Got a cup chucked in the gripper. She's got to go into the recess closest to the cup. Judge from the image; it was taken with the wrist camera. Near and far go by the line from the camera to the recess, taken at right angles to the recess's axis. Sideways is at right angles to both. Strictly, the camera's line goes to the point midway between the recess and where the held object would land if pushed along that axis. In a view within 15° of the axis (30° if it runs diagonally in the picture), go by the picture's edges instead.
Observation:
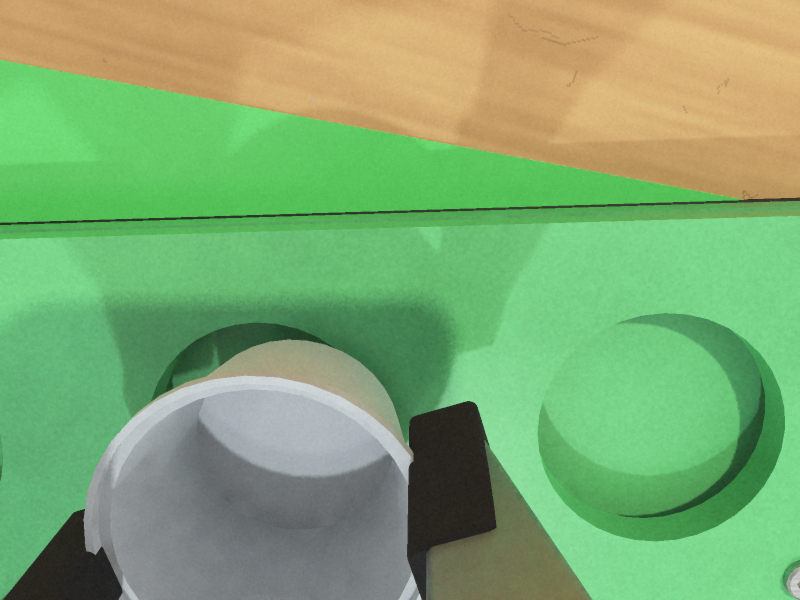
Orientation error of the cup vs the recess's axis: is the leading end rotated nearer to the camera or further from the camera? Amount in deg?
nearer, 1 degree

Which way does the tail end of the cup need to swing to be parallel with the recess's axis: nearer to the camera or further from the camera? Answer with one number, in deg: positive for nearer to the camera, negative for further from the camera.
1

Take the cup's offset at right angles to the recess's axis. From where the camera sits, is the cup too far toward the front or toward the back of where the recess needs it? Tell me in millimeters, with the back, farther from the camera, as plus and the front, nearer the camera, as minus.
-3.6 mm

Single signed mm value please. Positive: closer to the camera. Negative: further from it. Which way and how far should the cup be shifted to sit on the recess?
-3.6
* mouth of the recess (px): [264, 437]
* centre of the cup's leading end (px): [296, 439]
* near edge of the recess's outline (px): [315, 336]
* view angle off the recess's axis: 26 degrees
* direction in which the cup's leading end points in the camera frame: [0.01, -0.26, 0.96]
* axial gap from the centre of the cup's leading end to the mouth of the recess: 0.0029 m
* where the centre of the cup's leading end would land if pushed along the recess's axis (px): [299, 432]
